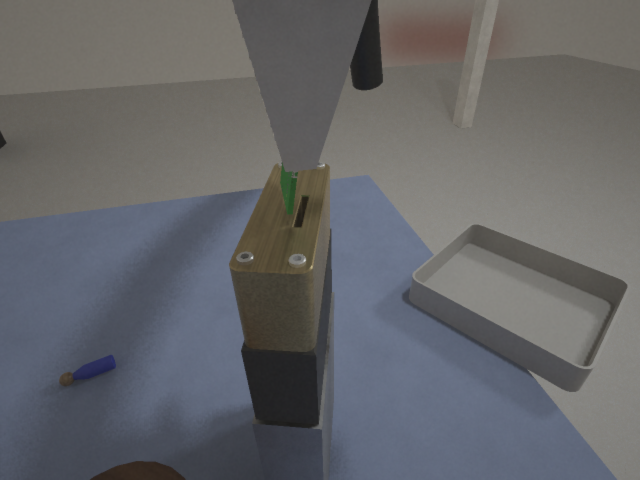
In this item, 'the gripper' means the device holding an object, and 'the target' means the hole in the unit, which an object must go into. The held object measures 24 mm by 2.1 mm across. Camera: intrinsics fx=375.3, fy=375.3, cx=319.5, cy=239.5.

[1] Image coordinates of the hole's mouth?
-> (301, 210)
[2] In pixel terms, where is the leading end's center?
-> (285, 198)
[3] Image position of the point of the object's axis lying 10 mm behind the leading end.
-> (288, 176)
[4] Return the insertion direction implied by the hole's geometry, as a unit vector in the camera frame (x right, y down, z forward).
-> [0.02, 0.82, 0.58]
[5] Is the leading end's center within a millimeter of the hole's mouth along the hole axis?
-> no
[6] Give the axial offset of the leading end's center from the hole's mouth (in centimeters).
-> 0.5
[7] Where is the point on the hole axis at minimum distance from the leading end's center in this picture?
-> (300, 199)
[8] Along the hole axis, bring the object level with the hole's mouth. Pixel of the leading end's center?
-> (286, 209)
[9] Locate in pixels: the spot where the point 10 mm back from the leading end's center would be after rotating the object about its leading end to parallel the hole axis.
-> (284, 176)
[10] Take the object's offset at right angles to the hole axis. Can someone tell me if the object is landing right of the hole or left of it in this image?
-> It's landing left of it.
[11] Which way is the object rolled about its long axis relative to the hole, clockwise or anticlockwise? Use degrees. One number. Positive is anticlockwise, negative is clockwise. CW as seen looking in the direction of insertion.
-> 17
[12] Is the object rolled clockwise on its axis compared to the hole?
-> no
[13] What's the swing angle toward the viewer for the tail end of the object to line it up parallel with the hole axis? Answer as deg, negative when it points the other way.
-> -3
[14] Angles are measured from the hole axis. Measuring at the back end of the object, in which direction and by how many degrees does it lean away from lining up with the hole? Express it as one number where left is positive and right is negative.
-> -9°
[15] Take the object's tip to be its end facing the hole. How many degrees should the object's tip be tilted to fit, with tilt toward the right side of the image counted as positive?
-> 9°
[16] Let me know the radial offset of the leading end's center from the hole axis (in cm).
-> 0.6
